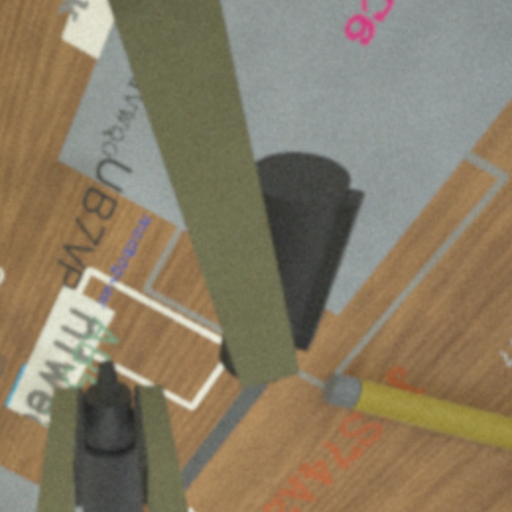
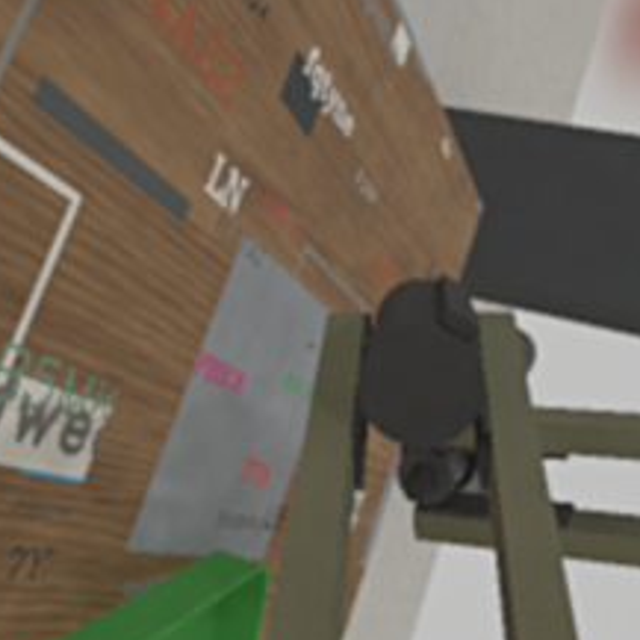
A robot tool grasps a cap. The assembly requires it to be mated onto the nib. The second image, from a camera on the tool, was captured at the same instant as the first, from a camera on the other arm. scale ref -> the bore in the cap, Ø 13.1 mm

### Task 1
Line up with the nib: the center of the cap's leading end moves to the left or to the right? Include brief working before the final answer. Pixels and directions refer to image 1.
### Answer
Leading end at (255, 358), nib at (106, 364)
Gap along the axis ≈ 2.0 mm
Pushed straight on, it lands at (253, 365)
Its miss has a component of 147.0 px to the right
Scale that way ≈ 4.65 px/mm
Offset = 147.0 / 4.65 = 31.6 mm
So: left
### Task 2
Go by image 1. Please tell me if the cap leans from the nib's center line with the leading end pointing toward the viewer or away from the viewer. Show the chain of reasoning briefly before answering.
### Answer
If it were straight, the cap would be seen about 59° from end-on
It's seen about 45° from end-on
Its rear end leans 59 - 45 = 14° toward the viewer, so its leading end points away from the viewer
So: away
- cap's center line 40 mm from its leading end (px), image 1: (298, 178)
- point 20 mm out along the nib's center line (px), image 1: (103, 279)
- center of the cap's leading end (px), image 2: (420, 322)
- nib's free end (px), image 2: (413, 493)
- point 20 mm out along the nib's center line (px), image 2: (380, 541)
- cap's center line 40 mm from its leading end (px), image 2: (421, 386)
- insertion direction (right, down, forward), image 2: [0.27, -0.22, 0.94]
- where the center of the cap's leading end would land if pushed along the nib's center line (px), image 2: (423, 320)
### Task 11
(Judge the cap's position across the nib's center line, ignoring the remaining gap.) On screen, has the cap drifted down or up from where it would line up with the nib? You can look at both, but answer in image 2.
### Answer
Up
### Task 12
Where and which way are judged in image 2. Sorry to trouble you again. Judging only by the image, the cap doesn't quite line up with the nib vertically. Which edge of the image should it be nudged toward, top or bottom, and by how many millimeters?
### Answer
Bottom, 31.6 mm
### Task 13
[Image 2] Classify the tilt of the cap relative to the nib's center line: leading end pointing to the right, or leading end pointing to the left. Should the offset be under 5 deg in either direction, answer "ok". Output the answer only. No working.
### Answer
left
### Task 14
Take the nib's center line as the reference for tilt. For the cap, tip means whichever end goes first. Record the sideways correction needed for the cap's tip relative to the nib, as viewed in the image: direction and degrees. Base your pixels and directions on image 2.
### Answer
Right, 15°
